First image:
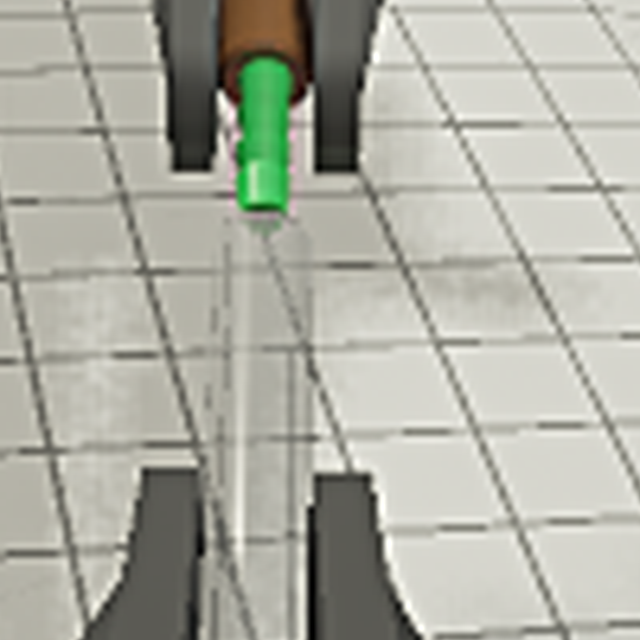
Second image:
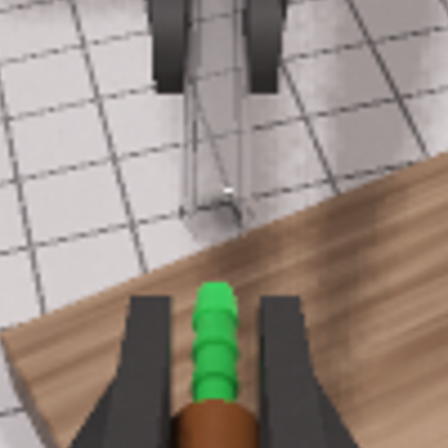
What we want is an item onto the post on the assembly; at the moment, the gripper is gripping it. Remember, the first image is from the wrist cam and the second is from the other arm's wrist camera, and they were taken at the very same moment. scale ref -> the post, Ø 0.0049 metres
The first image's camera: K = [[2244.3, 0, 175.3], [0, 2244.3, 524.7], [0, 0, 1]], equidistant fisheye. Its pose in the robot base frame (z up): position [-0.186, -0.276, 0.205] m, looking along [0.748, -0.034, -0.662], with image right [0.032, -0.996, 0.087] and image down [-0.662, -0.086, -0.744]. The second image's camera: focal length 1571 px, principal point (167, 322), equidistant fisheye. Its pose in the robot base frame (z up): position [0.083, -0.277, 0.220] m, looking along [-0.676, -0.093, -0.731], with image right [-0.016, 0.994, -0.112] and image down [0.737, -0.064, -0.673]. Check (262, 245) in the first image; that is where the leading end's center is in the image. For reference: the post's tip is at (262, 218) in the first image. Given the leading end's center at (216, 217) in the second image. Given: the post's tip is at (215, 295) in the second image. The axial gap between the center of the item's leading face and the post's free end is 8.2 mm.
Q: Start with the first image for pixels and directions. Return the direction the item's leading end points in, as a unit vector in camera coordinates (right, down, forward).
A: [0.04, -0.73, 0.68]
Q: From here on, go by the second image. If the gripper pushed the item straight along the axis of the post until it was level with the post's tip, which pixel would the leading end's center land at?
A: (215, 266)
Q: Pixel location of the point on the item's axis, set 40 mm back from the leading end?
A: (216, 25)
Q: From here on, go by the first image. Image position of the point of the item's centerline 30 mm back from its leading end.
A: (256, 523)
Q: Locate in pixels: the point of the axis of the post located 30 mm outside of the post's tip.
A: (257, 477)
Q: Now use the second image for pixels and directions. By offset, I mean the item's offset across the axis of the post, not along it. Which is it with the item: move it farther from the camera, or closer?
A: Move it farther from the camera, 3.9 mm.
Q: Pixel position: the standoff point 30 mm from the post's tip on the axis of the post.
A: (216, 131)
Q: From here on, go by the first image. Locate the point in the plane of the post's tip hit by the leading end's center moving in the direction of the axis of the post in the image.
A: (263, 181)
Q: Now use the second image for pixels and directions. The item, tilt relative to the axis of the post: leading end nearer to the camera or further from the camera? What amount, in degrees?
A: 0°
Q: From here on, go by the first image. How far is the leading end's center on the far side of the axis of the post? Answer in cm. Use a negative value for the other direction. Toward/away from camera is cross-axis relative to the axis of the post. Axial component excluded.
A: -0.39
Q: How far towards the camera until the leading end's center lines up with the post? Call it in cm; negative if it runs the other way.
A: -0.39
